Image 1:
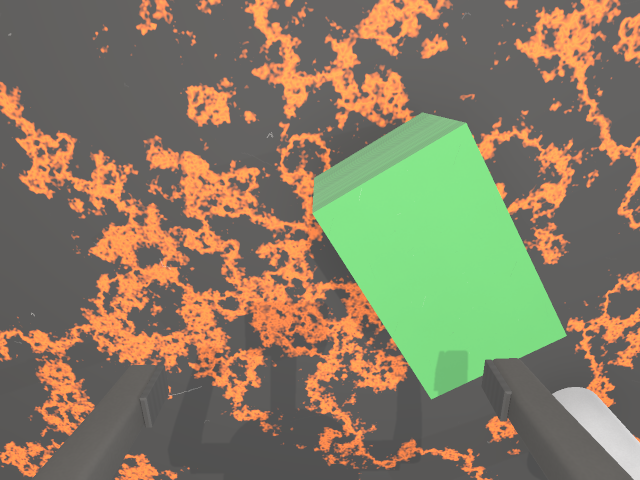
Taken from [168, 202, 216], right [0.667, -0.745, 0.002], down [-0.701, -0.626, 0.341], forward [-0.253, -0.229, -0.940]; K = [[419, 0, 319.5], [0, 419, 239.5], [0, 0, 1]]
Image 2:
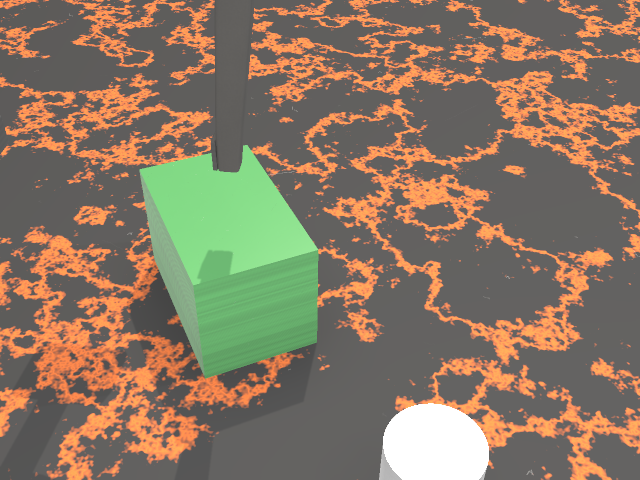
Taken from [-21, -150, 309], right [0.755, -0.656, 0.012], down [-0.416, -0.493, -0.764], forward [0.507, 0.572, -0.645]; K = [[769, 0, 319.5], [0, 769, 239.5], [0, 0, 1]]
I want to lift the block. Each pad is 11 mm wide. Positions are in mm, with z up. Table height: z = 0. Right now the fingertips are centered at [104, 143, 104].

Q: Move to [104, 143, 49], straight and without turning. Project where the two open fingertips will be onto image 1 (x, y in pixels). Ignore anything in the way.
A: [209, 298] and [437, 294]

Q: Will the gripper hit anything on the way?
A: Yes
